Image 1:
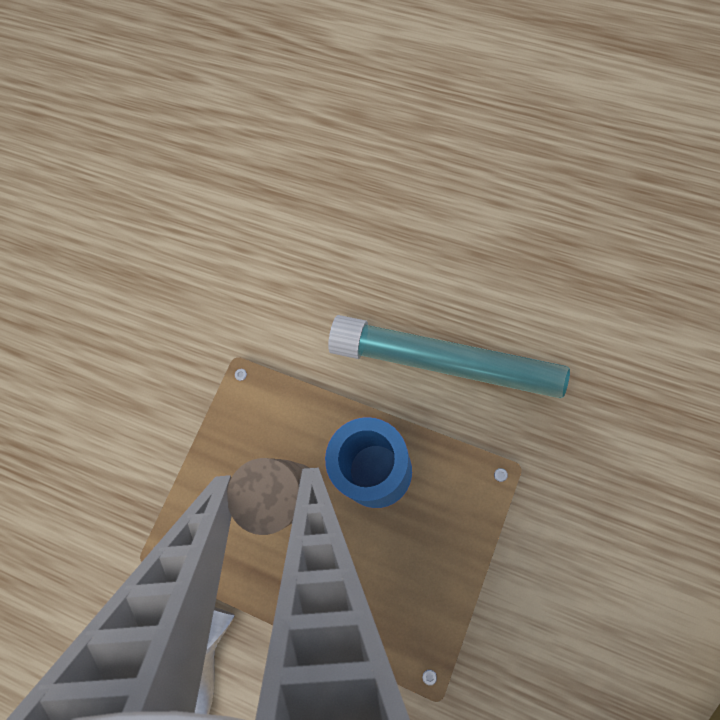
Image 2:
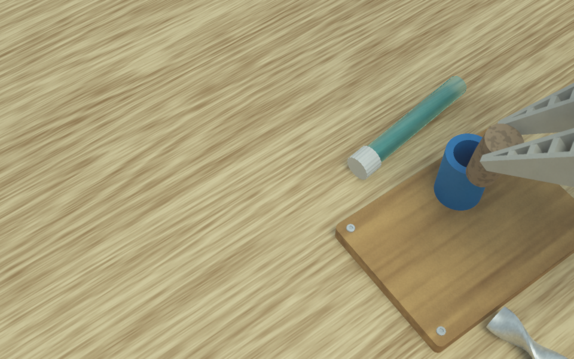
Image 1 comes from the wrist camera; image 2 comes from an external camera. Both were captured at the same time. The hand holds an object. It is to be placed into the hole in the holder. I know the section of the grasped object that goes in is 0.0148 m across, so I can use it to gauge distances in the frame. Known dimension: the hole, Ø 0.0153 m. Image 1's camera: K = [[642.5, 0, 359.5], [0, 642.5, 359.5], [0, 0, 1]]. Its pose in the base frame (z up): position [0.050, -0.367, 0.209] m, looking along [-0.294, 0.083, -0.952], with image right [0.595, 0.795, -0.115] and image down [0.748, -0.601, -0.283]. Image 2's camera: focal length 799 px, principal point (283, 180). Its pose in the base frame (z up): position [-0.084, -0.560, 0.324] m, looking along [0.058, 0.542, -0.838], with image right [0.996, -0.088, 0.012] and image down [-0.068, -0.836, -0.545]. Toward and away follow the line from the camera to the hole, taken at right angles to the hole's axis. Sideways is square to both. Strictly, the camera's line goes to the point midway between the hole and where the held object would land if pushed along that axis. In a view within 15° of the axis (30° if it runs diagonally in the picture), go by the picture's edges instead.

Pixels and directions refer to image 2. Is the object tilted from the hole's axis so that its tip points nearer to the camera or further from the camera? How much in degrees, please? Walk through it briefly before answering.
Tip at (480, 173)
20 mm back along its center line: (497, 150)
If it were straight, that would be at (491, 145)
The difference has a component of 2.1 px nearer to the camera
At about 2.02 px/mm, that's 2.1 / 2.02 = 1.0 mm
Its top leans asin(1.0 / 20) = 3° that way, so its tip points further from the camera
=> 3° further
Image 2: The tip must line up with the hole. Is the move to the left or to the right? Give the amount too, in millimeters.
6.7 mm left
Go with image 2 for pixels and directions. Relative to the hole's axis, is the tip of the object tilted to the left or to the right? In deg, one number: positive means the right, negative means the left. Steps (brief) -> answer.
Tip at (480, 173)
20 mm back along its center line: (497, 150)
If it were straight, that would be at (491, 145)
The difference has a component of 7.3 px to the right
At about 2.62 px/mm, that's 7.3 / 2.62 = 2.8 mm
Its top leans asin(2.8 / 20) = 8° that way, so its tip points to the left
=> -8
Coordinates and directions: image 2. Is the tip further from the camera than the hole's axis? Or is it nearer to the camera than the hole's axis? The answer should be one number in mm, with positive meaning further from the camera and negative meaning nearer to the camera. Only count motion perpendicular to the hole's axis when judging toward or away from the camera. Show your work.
Tip at (480, 173), hole at (470, 154)
Gap along the axis ≈ 12.6 mm
Pushed straight in, it lands at (474, 190)
Its miss has a component of 32.8 px nearer to the camera
Scale that way ≈ 1.87 px/mm
Offset = 32.8 / 1.87 = 17.5 mm
=> -17.5
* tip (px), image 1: (295, 488)
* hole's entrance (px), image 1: (366, 458)
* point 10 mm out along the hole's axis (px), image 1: (362, 453)
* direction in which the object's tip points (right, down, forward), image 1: [0.15, 0.14, 0.98]
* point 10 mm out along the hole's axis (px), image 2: (475, 140)
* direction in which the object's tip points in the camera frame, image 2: [-0.12, 0.45, 0.89]
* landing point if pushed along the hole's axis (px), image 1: (305, 493)
